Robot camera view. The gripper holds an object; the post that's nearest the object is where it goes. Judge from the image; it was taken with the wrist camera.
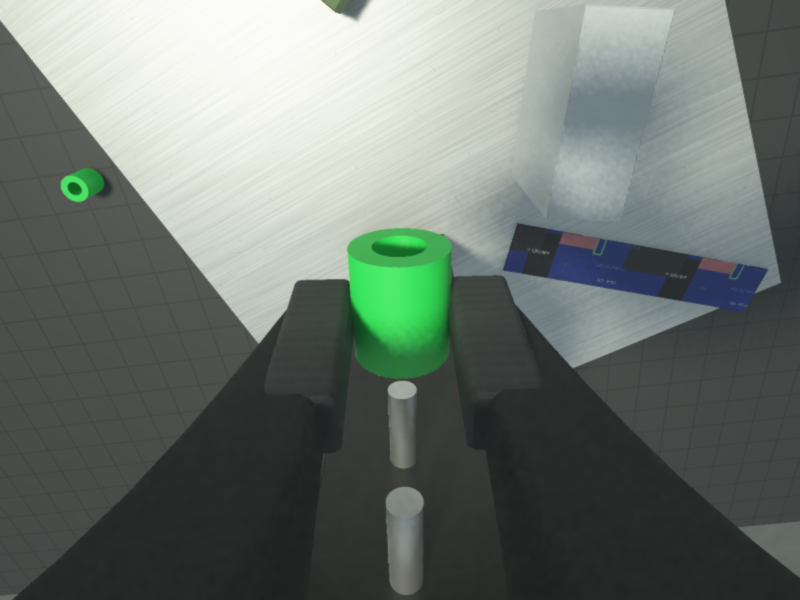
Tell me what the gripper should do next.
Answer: It's lined up and straight, so push it straight on.
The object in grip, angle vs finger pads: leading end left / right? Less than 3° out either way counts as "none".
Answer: none
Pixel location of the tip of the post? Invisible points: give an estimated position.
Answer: (404, 502)
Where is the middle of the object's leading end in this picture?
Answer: (401, 351)
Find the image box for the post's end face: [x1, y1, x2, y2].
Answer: [385, 487, 423, 518]
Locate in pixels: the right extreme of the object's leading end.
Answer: (448, 350)
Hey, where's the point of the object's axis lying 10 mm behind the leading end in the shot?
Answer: (400, 291)
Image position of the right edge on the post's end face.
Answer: (423, 501)
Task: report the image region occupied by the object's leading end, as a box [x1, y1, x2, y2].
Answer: [355, 327, 448, 379]
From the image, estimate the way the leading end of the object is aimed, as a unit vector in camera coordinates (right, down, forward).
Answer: [0.02, 0.88, 0.47]
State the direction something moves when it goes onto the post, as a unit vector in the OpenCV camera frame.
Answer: [0.02, 0.88, 0.47]
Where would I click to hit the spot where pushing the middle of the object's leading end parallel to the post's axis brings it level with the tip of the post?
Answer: (405, 501)
